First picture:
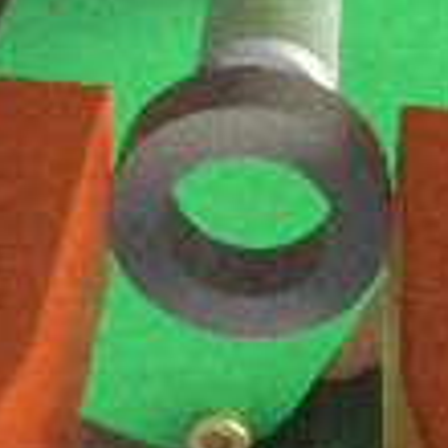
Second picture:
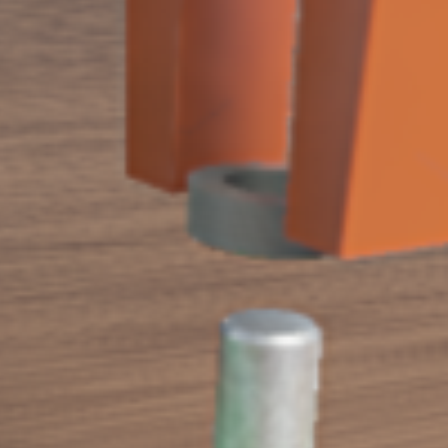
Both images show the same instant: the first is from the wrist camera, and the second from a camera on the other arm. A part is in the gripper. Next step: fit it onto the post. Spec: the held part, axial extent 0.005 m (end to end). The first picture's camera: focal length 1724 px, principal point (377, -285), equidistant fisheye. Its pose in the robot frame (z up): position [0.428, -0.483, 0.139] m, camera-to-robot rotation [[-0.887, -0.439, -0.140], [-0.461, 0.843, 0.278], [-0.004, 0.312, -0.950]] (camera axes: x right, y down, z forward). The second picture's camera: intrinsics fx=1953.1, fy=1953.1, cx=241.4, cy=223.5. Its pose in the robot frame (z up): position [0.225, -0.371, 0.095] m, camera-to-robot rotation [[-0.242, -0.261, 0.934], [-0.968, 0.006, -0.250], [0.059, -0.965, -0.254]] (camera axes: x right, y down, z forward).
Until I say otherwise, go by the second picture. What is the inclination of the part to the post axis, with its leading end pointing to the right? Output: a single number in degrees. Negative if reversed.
0
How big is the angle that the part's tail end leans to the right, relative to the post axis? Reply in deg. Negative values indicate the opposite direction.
0
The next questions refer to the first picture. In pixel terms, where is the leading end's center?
(253, 181)
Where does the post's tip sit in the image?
(261, 107)
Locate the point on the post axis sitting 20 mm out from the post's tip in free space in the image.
(241, 277)
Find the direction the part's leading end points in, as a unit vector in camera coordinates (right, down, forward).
[0.01, -0.31, 0.95]
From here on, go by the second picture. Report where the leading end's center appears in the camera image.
(274, 235)
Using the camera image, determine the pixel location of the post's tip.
(270, 322)
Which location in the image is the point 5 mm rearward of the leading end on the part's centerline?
(278, 187)
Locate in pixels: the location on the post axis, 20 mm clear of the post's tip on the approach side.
(283, 128)
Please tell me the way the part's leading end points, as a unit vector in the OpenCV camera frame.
[-0.06, 0.97, 0.25]
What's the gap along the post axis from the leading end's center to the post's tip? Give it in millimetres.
9.1 mm
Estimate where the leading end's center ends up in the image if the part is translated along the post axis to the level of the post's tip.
(269, 322)
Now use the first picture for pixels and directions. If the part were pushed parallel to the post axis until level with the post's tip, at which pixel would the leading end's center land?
(261, 109)
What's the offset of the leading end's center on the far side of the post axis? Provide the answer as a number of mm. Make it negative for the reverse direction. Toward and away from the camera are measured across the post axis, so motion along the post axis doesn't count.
0.2
